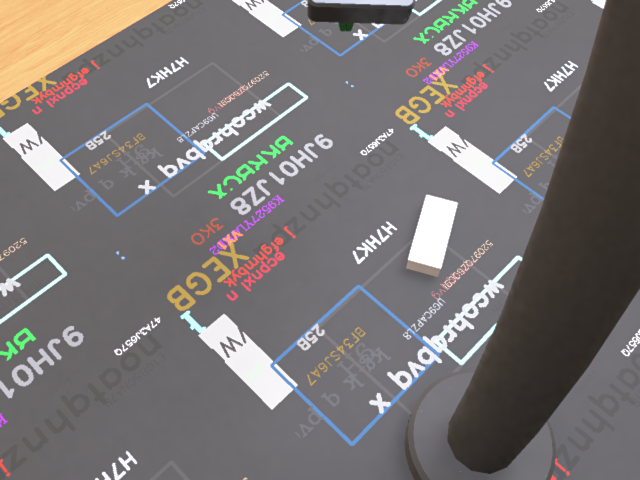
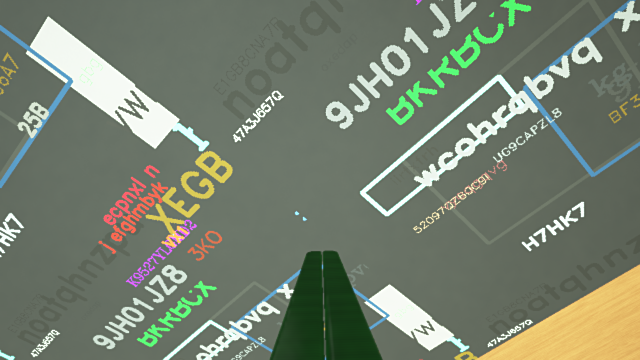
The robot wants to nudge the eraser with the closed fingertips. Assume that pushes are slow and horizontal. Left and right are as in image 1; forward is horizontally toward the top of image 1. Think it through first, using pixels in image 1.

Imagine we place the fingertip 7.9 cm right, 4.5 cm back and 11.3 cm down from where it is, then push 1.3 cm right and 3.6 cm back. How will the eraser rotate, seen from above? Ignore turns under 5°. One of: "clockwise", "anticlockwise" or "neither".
Center of mass: (432, 235)
Path: (442, 186) to (463, 225)
Looking along the push, its line passes 2.5 cm left of the center of mass.
Pushing on the left turns it clockwise.
Answer: clockwise
